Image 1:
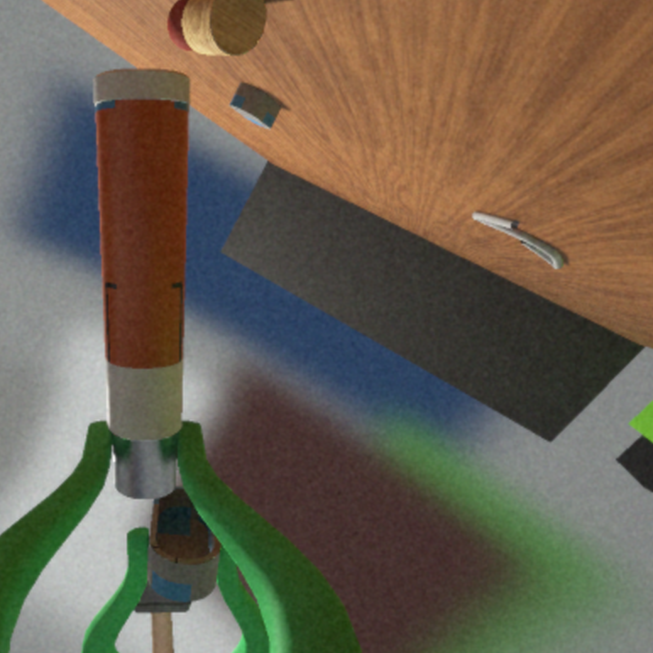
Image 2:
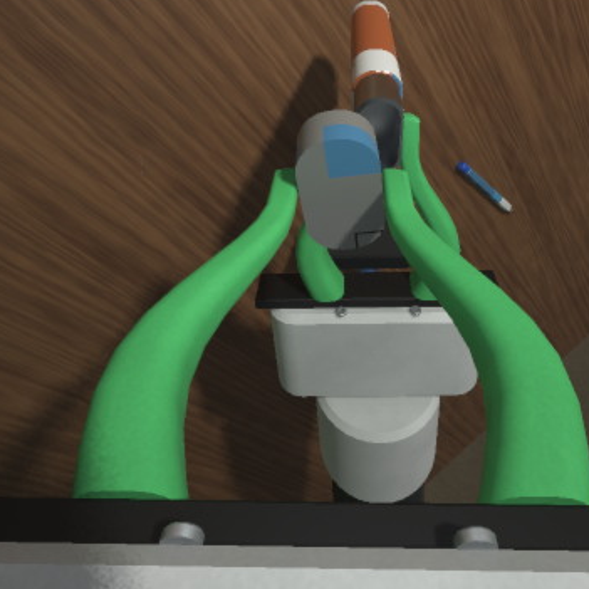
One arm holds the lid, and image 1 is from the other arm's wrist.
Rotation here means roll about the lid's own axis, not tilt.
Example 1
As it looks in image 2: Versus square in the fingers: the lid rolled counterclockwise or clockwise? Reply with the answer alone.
Counterclockwise
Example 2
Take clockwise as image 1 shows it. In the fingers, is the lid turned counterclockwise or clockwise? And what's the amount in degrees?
6° clockwise
